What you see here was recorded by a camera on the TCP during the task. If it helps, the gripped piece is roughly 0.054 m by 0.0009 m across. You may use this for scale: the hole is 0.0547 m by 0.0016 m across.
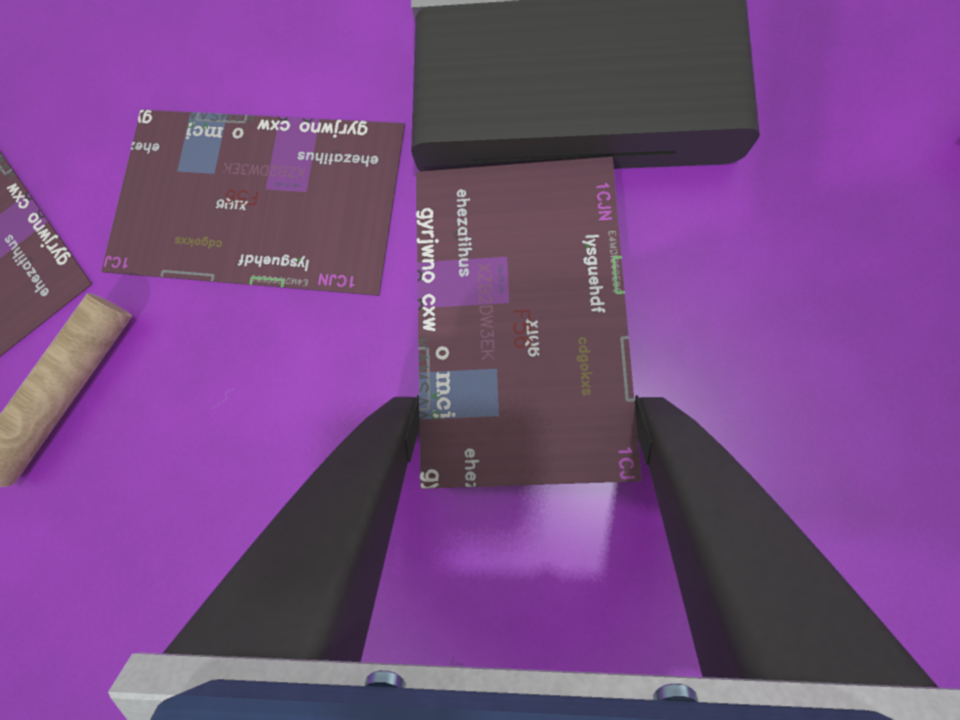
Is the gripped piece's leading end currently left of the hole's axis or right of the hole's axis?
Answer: Left
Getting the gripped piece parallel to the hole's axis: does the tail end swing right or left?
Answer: Left
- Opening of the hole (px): [573, 156]
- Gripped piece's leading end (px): [512, 164]
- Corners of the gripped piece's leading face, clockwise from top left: [420, 171], [607, 156], [606, 158], [421, 172]
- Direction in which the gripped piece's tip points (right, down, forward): [-0.04, -0.98, 0.19]
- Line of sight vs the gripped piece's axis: 60°
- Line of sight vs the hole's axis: 59°
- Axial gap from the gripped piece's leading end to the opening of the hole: 0.0023 m
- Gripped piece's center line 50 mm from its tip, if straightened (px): [513, 342]
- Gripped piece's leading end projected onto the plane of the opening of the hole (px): [512, 157]
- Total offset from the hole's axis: 0.0166 m
